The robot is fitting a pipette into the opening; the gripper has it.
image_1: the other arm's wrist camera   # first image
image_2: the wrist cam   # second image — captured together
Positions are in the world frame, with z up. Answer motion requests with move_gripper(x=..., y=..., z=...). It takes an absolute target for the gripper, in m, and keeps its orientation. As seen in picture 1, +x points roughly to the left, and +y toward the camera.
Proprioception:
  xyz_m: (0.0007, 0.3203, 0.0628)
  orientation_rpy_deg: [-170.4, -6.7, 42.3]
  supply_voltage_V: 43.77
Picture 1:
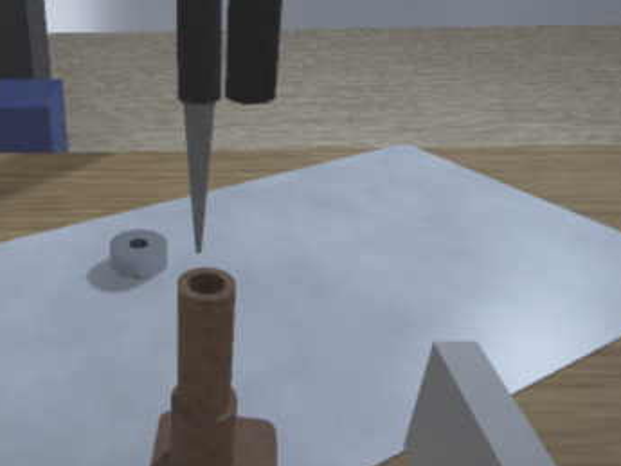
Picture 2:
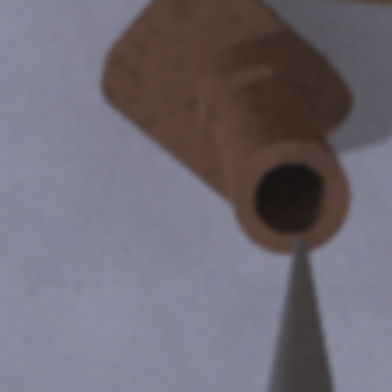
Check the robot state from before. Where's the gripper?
(0.0007, 0.3203, 0.0628)

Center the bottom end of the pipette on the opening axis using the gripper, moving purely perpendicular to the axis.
move_gripper(x=-0.0018, y=0.3227, z=0.0628)
